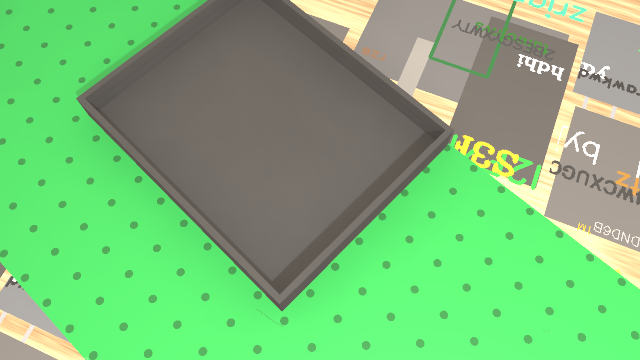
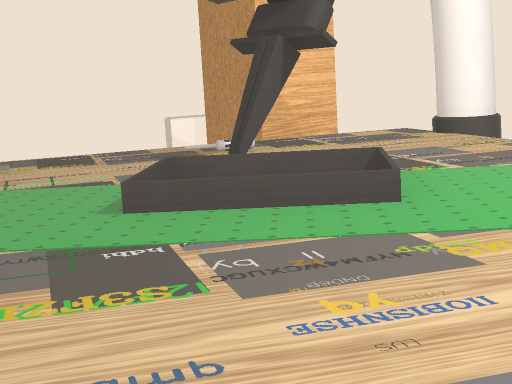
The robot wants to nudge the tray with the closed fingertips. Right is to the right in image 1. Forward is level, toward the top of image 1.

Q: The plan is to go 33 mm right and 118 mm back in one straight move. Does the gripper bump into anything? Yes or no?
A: Yes
